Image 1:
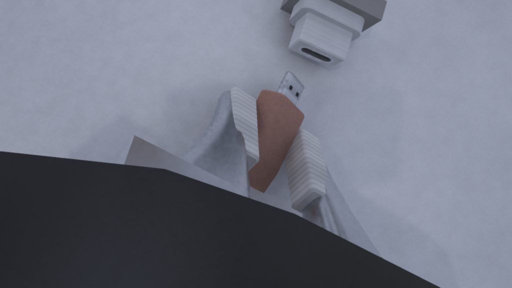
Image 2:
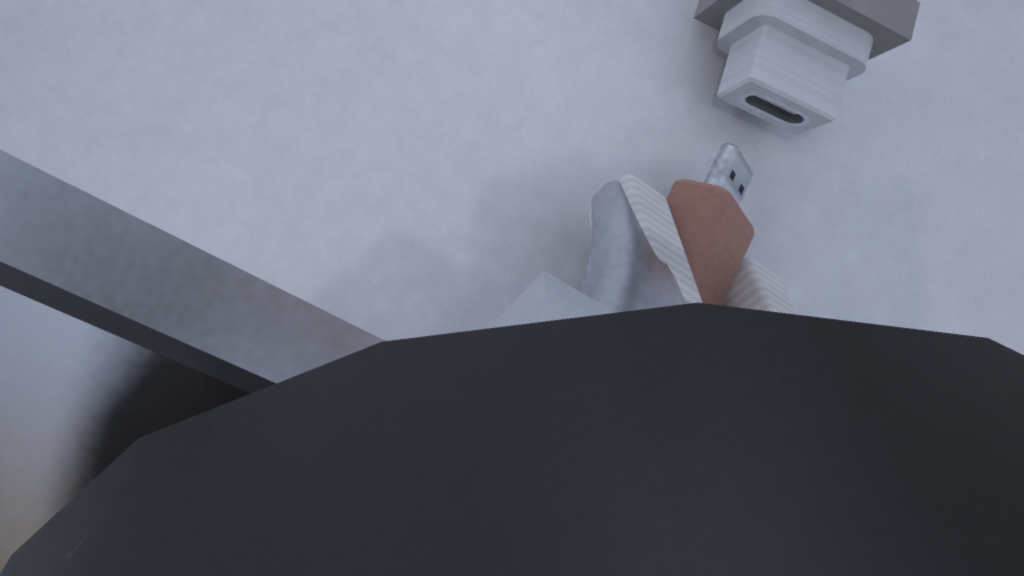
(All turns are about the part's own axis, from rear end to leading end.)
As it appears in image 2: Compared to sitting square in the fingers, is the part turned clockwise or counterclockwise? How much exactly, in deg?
clockwise, 26.1 degrees
